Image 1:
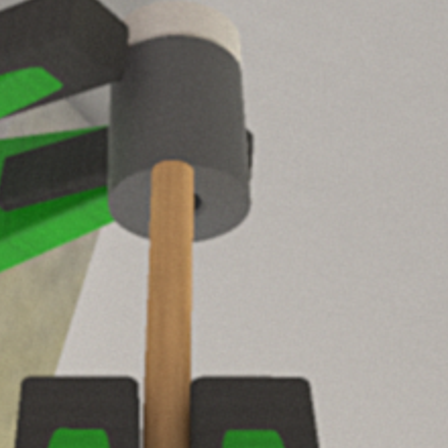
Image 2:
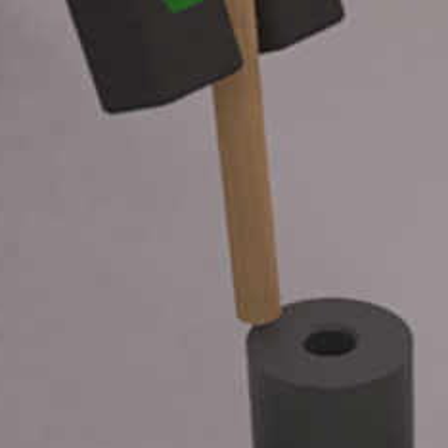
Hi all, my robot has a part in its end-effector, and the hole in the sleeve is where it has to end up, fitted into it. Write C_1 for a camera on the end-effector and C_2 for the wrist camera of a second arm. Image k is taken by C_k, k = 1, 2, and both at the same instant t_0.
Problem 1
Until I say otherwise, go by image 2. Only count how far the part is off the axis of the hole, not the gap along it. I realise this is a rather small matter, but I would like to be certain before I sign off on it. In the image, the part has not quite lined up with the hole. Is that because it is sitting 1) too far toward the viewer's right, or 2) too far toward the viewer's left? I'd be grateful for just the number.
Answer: 2

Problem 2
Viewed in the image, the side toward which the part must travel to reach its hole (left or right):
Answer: Right

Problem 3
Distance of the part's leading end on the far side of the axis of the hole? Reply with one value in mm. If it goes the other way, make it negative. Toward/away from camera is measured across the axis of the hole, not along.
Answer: +4.1

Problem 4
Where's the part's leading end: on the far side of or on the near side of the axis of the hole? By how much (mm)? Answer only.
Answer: far side, 4.1 mm

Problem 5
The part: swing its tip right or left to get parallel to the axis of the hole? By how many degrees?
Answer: left, 2 deg

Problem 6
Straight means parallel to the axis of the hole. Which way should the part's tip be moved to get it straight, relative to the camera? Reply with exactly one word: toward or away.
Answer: toward

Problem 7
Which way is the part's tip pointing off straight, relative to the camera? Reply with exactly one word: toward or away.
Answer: away

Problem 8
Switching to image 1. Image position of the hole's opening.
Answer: (179, 205)

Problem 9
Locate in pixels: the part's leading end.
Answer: (172, 172)

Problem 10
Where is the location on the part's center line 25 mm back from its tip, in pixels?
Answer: (167, 394)

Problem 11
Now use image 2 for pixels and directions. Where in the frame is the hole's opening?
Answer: (328, 339)

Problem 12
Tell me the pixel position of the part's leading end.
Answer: (258, 312)

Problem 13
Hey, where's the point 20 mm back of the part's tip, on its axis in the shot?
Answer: (240, 125)

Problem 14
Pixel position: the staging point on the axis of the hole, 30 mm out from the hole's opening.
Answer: (317, 37)

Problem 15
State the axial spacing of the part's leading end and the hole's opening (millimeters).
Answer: 0.9 mm

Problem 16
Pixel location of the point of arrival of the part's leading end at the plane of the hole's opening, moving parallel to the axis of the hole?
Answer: (259, 319)

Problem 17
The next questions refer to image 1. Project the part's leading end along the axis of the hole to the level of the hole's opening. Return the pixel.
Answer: (172, 165)
